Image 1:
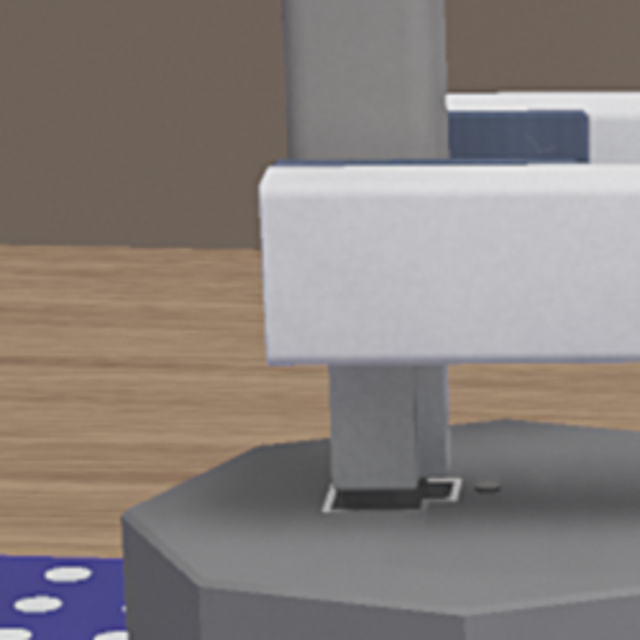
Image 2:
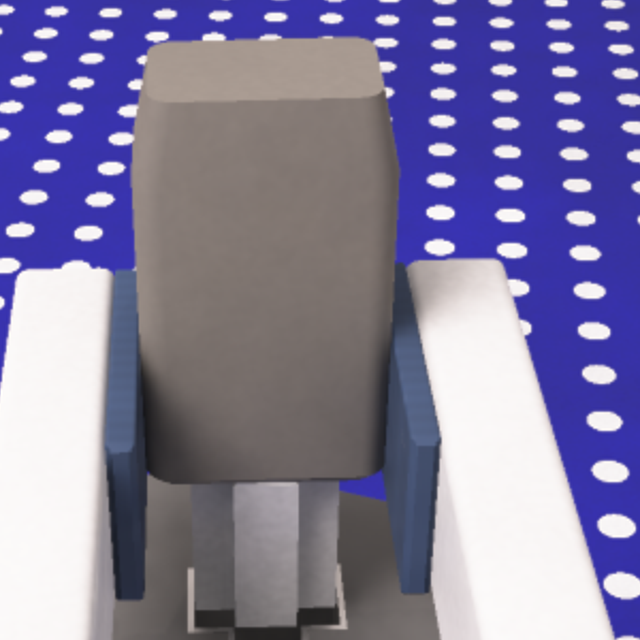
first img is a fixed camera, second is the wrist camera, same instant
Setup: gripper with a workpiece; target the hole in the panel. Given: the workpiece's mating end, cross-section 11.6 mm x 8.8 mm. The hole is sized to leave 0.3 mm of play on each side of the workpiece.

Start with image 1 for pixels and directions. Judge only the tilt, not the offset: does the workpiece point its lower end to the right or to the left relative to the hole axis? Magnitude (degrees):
0°

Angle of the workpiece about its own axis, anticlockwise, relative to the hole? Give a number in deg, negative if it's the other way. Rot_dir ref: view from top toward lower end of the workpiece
0

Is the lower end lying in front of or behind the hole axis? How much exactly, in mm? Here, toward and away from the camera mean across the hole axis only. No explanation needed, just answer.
0.2 mm in front
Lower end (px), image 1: [380, 472]
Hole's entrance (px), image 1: [380, 490]
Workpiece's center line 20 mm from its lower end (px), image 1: [371, 227]
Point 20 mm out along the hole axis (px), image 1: [372, 246]
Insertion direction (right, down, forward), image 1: [0.00, 0.96, 0.29]
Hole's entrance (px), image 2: [265, 598]
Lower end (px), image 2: [263, 584]
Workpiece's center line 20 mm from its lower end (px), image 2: [263, 389]
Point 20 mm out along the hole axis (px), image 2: [265, 405]
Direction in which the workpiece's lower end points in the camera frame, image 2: [0.02, 0.81, 0.59]
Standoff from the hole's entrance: 1.6 mm
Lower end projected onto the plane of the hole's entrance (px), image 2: [263, 598]
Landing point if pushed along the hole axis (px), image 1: [380, 491]

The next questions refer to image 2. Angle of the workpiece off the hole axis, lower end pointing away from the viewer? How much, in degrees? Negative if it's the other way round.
0
